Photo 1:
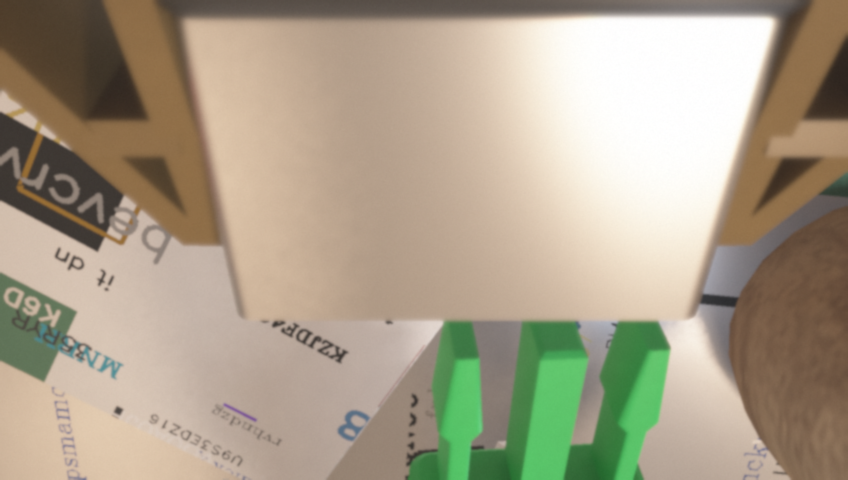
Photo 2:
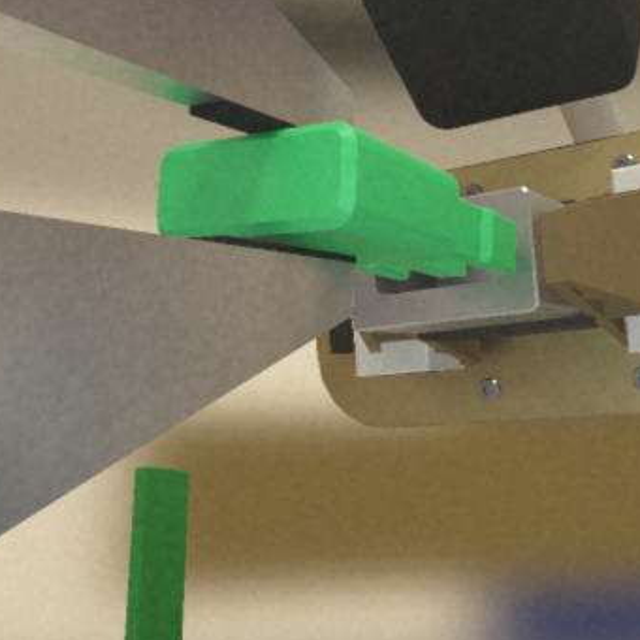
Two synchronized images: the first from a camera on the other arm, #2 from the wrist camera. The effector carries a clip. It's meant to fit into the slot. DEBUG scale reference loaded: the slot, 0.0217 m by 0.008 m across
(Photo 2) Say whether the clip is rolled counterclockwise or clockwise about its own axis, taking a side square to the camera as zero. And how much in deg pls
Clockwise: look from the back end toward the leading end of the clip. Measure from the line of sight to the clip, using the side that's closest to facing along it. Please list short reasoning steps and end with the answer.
Across its leading end, its midline runs from (453, 277) to (455, 227)
Square to the camera, that would run from (446, 276) to (462, 228)
So it's rolled about 19° counterclockwise
So: Counterclockwise, 19 deg
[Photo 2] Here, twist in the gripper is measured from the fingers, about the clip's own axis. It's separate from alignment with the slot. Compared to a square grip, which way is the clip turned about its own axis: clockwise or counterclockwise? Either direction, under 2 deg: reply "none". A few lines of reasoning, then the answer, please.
Across its leading end, its midline runs from (453, 277) to (455, 227)
Square in the fingers, that would run from (453, 277) to (455, 227)
So it's rolled about 0°
So: none
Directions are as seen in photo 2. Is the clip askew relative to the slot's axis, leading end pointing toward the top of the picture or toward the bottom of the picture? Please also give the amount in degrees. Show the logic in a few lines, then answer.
Leading end at (454, 252)
30 mm back along its center line: (324, 209)
If it were straight, that would be at (332, 226)
The difference has a component of 15.3 px toward the top of the picture
At about 9.32 px/mm, that's 15.3 / 9.32 = 1.6 mm
Its back end leans asin(1.6 / 30) = 3° that way, so its leading end points toward the bottom of the picture
So: Down, 3 deg
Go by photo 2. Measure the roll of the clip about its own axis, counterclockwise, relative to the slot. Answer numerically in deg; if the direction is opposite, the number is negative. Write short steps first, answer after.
Across its leading end, its midline runs from (453, 277) to (455, 227)
Matched to the slot, that would run from (455, 277) to (453, 227)
So it's rolled about 5° clockwise
So: -5
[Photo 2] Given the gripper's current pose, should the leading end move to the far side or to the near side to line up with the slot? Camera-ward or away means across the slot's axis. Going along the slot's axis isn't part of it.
Far side
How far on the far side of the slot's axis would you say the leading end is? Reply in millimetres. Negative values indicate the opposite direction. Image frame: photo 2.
-8.3
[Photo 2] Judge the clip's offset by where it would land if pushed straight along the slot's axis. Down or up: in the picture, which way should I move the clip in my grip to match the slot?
down
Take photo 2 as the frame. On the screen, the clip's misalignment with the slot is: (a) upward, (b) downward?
(a) upward
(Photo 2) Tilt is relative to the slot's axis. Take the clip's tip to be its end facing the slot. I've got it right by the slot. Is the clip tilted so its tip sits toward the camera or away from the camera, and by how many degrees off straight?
Tip toward the camera, 3°
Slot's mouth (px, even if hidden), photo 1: (462, 239)
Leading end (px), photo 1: (555, 326)
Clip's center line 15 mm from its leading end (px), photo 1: (536, 440)
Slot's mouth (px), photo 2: (434, 262)
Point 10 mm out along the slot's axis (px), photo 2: (402, 256)
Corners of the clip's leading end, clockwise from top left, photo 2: (398, 231), (516, 222), (515, 274), (396, 279)
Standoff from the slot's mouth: 10.5 mm
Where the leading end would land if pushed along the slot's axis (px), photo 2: (485, 258)
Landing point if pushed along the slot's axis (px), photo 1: (569, 233)
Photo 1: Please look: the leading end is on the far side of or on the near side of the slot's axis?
Far side
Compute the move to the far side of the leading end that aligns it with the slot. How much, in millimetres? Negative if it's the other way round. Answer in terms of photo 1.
-1.9
